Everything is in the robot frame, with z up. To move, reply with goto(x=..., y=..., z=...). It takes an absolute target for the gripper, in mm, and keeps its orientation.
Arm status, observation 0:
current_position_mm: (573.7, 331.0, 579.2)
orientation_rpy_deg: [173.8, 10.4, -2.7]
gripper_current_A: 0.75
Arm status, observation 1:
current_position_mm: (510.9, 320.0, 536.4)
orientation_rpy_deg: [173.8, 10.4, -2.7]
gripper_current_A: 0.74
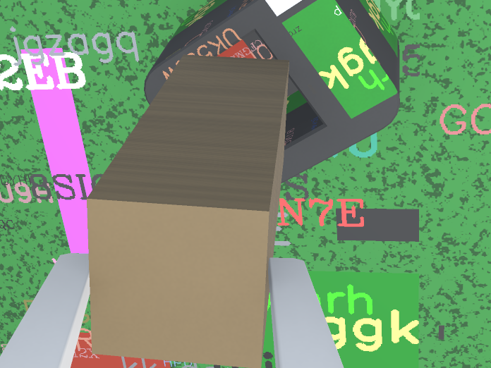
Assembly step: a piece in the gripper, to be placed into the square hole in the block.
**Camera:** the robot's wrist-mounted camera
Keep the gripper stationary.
goto(x=510.9, y=320.0, z=536.4)
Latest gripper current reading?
0.74 A
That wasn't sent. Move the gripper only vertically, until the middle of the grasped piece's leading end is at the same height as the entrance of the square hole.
goto(x=510.9, y=320.0, z=532.2)
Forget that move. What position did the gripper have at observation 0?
(573.7, 331.0, 579.2)
